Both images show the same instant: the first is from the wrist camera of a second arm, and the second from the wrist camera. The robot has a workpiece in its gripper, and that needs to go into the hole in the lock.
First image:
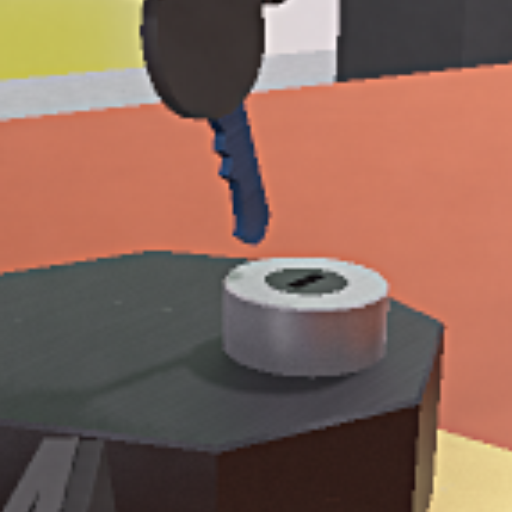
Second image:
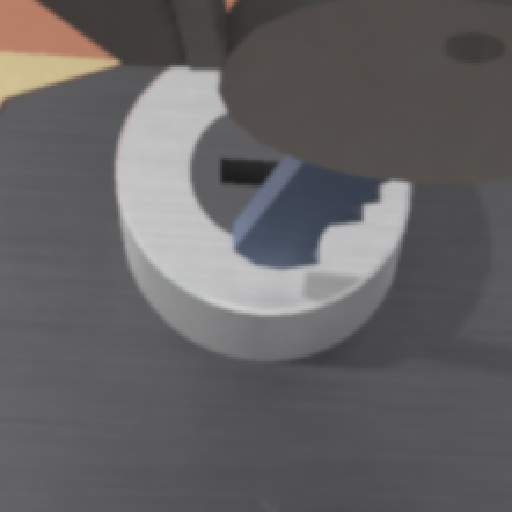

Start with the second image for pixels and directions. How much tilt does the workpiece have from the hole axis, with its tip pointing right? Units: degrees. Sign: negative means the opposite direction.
-15
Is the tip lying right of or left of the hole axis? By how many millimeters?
1 mm right
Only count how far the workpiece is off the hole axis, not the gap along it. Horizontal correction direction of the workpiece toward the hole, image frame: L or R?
L
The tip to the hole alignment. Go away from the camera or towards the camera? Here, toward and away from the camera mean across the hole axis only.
away
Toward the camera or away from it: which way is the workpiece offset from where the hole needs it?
Toward
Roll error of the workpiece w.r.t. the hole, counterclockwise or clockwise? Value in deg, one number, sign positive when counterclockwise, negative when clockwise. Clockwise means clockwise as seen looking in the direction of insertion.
0
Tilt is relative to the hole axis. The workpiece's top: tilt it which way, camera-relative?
Away from the camera.
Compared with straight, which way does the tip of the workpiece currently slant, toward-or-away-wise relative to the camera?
Away from the camera
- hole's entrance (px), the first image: (306, 281)
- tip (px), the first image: (254, 241)
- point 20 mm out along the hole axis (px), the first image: (311, 166)
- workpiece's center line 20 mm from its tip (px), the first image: (229, 135)
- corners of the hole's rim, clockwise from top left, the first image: (285, 285), (313, 273), (326, 276), (298, 289)
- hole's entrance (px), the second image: (265, 173)
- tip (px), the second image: (269, 255)
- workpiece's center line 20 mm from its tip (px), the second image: (340, 175)
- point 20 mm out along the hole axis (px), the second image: (270, 53)
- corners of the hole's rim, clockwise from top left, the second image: (220, 157), (311, 164), (310, 190), (219, 184)
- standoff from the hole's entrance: 5 mm
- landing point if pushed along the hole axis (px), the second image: (268, 279)
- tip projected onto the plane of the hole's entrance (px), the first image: (254, 269)
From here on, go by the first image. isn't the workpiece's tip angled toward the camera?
no
